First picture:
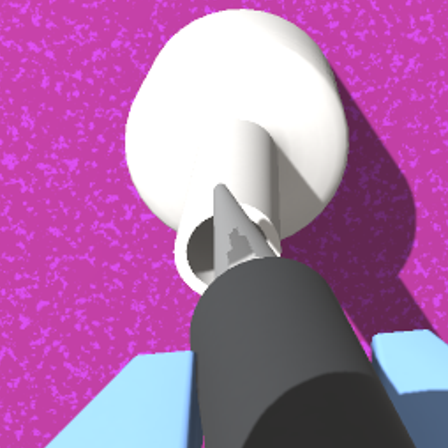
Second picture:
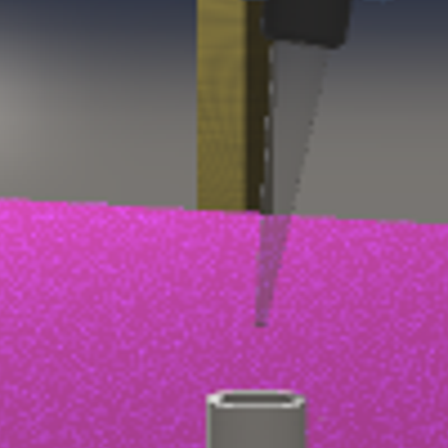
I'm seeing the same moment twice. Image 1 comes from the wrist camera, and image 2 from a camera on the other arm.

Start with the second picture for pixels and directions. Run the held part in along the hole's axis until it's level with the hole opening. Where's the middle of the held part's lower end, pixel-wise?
[259, 384]
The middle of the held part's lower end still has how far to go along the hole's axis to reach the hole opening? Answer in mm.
7.2 mm
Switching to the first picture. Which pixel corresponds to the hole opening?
[227, 251]
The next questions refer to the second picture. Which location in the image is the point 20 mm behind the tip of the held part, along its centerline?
[283, 162]
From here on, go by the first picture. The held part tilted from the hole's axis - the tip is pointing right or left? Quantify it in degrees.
7 degrees left
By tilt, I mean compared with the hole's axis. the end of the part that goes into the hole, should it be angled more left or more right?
right
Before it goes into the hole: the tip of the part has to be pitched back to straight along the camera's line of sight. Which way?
Toward the lens
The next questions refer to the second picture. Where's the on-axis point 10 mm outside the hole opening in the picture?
[257, 314]
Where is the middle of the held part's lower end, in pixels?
[259, 326]
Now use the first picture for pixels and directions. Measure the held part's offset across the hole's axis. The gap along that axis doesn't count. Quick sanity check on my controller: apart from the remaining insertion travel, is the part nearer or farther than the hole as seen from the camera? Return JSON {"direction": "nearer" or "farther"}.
{"direction": "nearer"}
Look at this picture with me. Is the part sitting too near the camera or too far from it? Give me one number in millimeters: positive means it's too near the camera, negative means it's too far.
+9.7 mm
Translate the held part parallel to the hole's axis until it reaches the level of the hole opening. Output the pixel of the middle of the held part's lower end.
[223, 168]
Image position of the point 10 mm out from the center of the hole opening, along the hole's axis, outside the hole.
[224, 290]
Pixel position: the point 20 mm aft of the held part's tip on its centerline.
[242, 255]
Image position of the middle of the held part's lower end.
[220, 189]
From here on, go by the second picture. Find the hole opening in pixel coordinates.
[256, 398]
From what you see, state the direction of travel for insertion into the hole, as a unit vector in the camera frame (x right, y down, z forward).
[-0.01, 0.98, 0.21]
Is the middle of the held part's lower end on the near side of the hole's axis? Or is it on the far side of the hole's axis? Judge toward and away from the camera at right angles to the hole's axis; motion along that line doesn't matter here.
Far side
